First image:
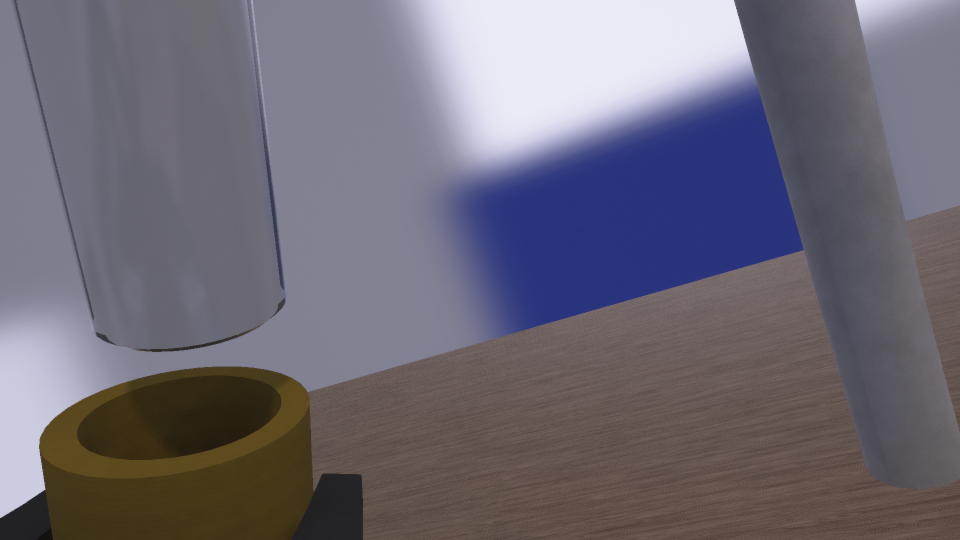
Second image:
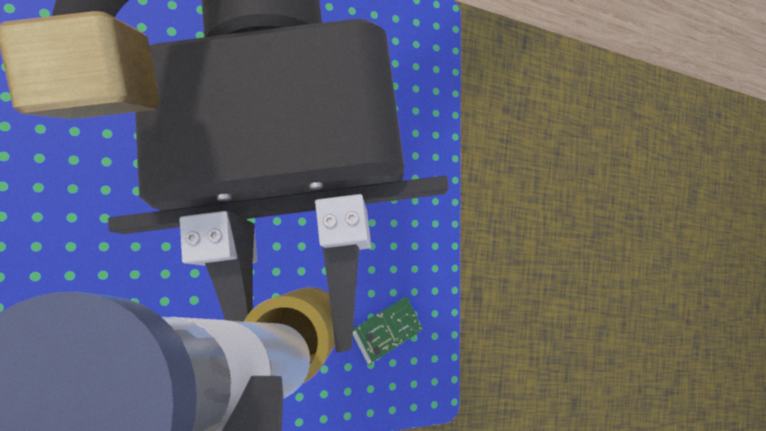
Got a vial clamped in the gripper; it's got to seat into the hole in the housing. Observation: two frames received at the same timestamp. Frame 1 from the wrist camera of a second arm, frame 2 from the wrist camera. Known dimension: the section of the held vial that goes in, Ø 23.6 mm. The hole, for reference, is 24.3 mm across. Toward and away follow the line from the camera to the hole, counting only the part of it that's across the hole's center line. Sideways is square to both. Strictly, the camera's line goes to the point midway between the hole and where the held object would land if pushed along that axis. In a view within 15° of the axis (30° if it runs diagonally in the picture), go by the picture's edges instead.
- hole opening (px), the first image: (185, 411)
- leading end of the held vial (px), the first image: (195, 313)
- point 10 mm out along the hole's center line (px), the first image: (179, 340)
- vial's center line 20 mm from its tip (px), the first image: (169, 165)
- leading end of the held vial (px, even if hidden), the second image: (274, 360)
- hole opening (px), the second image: (283, 342)
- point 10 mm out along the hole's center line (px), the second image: (276, 347)
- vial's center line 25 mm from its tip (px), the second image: (251, 366)
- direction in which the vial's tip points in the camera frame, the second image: [0.03, 0.23, 0.97]
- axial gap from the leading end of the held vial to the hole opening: 1.26 cm
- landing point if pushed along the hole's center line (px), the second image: (283, 353)
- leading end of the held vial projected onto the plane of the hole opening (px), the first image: (202, 399)
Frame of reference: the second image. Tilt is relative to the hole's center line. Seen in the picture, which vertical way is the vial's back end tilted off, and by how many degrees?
Up, 8.5°
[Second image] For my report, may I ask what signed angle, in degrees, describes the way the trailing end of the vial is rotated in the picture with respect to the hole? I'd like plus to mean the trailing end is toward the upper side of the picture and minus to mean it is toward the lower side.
+8.5°
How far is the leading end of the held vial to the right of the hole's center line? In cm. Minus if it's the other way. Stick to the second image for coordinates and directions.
-0.01
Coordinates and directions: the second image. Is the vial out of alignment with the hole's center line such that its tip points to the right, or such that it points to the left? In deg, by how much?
0.3° right
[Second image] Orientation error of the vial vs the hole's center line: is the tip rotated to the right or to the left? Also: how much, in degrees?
0.3° right
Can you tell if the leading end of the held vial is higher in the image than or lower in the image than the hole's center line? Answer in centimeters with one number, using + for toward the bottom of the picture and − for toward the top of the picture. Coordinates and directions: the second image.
0.38
